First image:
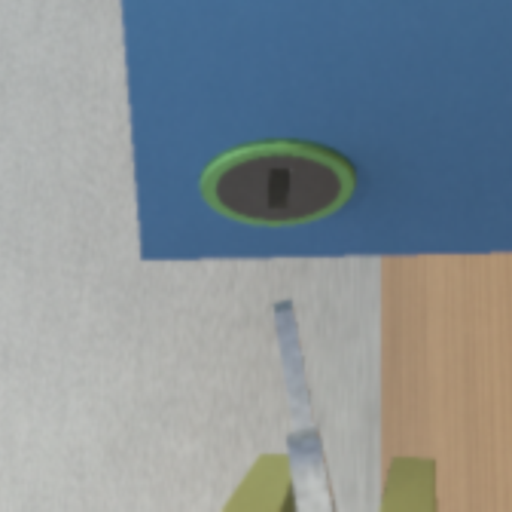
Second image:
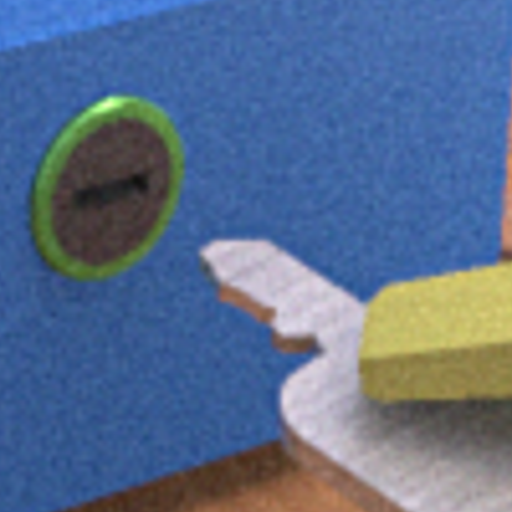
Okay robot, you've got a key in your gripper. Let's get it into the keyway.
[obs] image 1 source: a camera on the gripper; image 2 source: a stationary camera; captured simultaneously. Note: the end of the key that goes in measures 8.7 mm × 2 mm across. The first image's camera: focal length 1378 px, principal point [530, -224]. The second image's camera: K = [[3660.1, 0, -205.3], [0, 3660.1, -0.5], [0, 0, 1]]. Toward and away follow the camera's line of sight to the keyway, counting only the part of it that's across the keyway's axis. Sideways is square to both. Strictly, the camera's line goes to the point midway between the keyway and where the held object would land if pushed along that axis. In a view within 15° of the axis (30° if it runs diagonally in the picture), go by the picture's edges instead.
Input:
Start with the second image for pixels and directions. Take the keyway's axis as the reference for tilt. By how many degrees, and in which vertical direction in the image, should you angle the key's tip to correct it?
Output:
6° down
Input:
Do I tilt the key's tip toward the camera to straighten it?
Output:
No.
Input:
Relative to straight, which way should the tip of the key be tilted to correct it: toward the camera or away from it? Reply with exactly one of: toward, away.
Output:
away
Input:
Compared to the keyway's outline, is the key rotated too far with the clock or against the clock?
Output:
against
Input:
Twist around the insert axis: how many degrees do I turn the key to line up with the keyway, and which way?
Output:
8°, clockwise
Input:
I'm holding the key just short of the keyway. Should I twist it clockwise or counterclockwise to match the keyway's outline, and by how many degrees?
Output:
Clockwise, 8 degrees.
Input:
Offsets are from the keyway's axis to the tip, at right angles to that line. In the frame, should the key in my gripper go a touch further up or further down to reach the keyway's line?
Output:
up
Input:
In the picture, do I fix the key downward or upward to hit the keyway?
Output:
Fix it upward in the picture.
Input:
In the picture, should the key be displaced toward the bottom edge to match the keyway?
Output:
No
